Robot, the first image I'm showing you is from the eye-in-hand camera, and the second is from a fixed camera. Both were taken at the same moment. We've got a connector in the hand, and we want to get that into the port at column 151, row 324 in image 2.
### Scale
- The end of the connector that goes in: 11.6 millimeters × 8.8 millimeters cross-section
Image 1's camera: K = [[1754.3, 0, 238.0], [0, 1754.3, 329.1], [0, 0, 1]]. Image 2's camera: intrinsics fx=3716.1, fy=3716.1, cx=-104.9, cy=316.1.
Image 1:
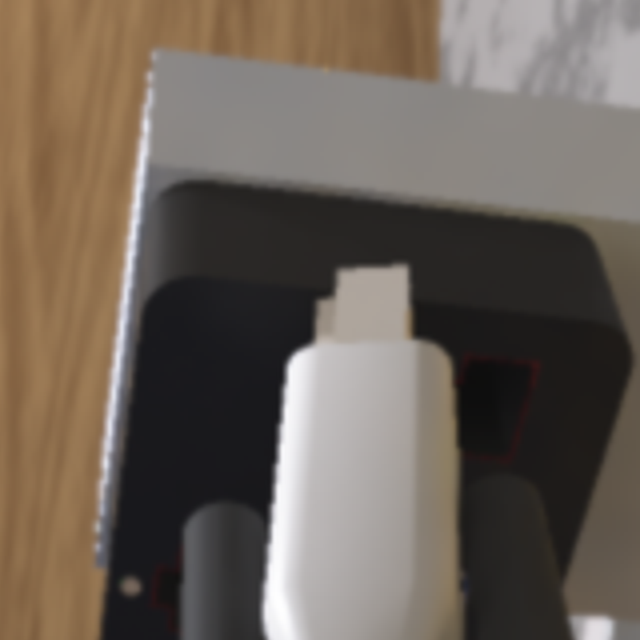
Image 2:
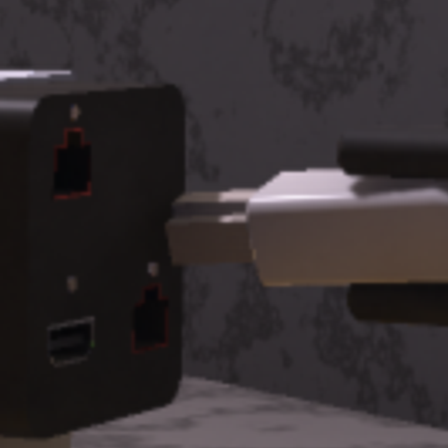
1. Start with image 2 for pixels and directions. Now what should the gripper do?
Swing the connector's back end 4° toward the bottom of the picture and 4° away from the viewer, pivoting on its tip. Turn it 15° clockwise, as seen from its back end. Move the connector 14.3 mm toward the bottom of the picture and 8.6 mm toward the viewer. Then guide it straight in.
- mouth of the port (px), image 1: (488, 409)
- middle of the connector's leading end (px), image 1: (377, 316)
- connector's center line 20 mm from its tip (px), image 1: (372, 447)
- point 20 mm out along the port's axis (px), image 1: (515, 538)
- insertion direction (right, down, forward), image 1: [-0.01, -0.55, 0.83]
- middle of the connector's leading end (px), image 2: (183, 232)
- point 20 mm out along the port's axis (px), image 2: (273, 332)
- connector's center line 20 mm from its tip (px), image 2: (301, 227)
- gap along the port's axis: 0.7 mm
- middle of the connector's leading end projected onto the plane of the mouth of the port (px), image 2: (179, 232)
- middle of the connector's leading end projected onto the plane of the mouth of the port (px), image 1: (376, 312)

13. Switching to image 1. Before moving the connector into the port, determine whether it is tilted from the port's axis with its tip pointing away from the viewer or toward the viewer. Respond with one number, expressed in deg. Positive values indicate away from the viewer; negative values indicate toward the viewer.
-1
